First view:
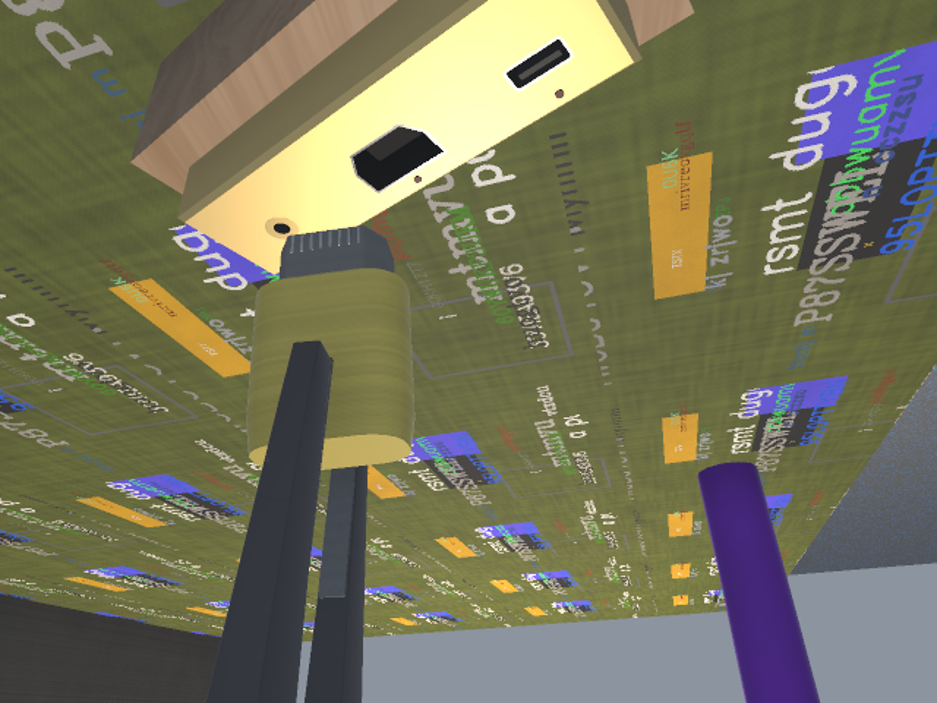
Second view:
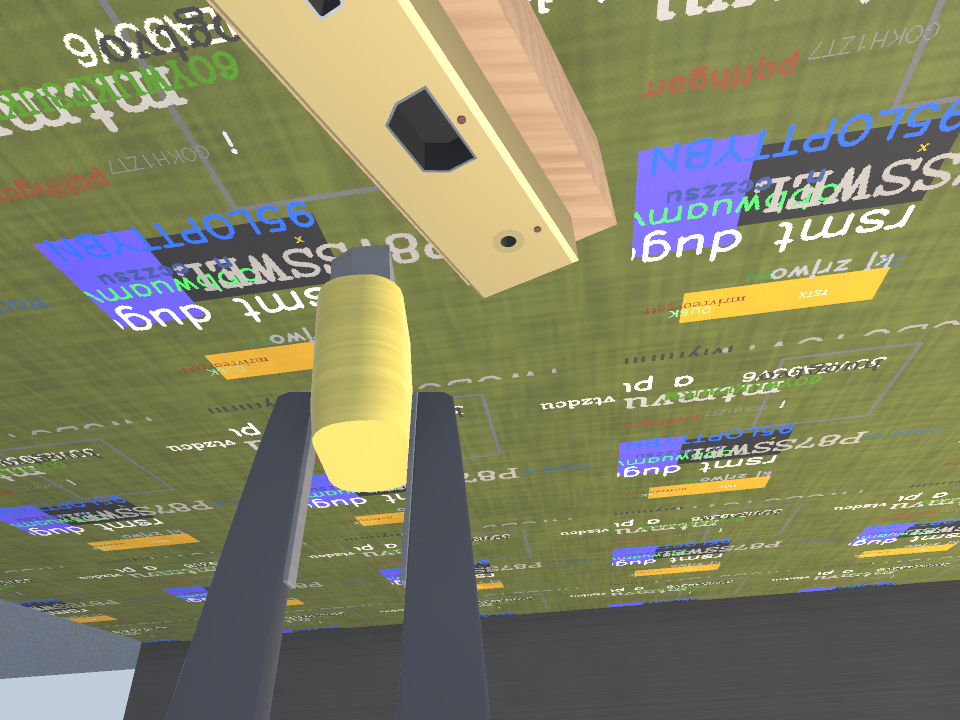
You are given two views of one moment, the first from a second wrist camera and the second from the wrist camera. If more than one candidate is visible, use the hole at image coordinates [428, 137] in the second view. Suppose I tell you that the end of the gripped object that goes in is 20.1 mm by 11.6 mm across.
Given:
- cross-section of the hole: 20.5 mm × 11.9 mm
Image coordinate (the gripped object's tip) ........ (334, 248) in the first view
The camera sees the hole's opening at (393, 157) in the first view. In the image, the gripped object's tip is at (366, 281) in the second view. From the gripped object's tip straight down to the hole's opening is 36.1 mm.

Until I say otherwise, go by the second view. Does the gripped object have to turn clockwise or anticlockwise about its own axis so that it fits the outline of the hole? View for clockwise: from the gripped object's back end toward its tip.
Anticlockwise
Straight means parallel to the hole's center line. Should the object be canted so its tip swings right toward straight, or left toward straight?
Right
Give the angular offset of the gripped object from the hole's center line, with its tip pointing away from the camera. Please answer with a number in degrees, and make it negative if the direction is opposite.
2.3
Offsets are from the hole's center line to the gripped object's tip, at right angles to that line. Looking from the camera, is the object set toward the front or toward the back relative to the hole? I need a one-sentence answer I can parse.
It is set toward the back.
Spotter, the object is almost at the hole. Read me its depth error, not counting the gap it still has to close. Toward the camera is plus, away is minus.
-9.4 mm
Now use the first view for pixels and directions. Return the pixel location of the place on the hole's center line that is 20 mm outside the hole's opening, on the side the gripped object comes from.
(391, 223)
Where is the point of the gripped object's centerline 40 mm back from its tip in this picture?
(331, 452)
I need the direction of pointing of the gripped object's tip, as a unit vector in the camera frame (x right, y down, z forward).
[-0.07, -0.89, 0.46]
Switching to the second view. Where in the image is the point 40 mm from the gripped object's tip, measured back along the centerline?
(365, 457)
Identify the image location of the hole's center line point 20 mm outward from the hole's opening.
(428, 197)
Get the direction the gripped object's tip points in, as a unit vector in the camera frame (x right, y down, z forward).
[-0.10, -0.81, 0.58]
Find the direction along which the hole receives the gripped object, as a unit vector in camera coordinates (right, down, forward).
[-0.04, -0.83, 0.56]
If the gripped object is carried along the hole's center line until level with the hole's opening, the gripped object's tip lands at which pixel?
(375, 166)
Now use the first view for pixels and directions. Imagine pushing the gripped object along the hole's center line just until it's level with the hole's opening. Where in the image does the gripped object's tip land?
(345, 116)
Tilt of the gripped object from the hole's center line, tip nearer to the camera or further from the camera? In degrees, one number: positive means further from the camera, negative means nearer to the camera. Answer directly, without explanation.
-2.8
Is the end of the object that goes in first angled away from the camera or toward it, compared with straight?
toward
